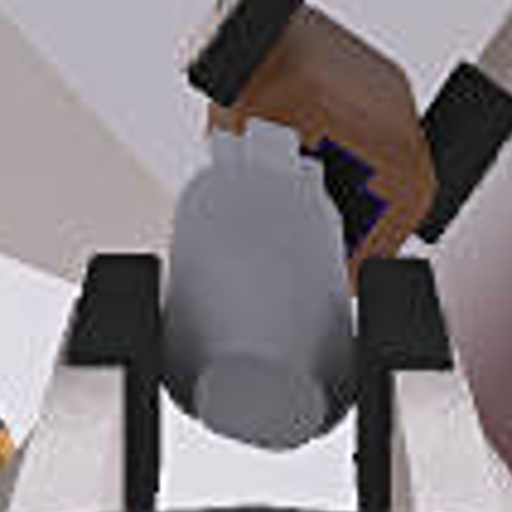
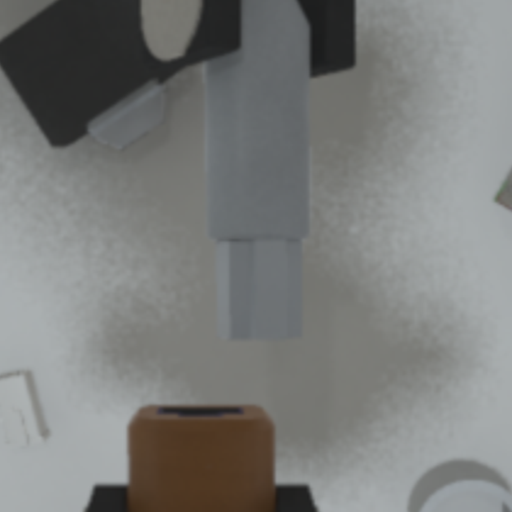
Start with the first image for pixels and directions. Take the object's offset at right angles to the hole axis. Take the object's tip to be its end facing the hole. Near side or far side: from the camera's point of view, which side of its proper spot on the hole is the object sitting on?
Near side

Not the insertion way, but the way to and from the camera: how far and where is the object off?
7 mm too close to the camera

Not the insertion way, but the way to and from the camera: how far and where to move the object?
7 mm farther from the camera

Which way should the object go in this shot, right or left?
It should go right.

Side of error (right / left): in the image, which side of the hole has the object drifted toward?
Left

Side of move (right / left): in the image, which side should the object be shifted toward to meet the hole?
Right

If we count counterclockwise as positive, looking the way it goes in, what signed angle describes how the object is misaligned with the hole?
16°

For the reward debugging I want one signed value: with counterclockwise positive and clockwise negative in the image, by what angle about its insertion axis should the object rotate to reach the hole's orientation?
-16°

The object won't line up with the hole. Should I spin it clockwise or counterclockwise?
Spin it 16° clockwise.
